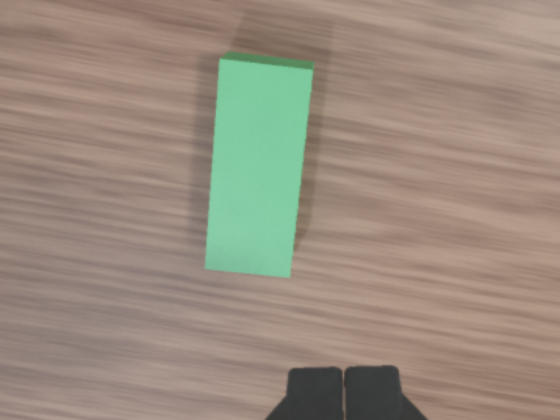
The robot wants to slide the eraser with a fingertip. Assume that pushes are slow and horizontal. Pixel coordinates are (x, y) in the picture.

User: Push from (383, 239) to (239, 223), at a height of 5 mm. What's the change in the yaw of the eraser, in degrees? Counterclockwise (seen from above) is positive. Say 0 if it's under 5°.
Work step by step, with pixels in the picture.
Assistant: In the picture, it goes mostly left.
The center of mass is at (259, 166).
The push's line passes below the center of mass.
Pushing left, below the center of mass, turns it clockwise.
Answer: -43
